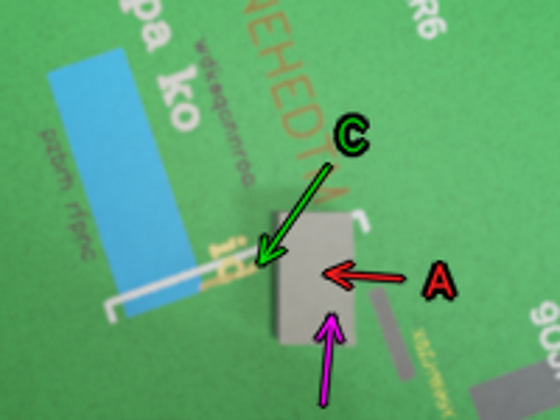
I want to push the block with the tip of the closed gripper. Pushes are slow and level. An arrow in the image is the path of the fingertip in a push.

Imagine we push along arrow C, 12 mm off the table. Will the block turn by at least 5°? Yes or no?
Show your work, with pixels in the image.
The push goes from (328, 166) to (261, 262).
In the image, it goes mostly down.
The center of mass is at (312, 274).
The push's line passes left of the center of mass.
Pushing down, left of the center of mass, turns it counterclockwise.
Answer: Yes
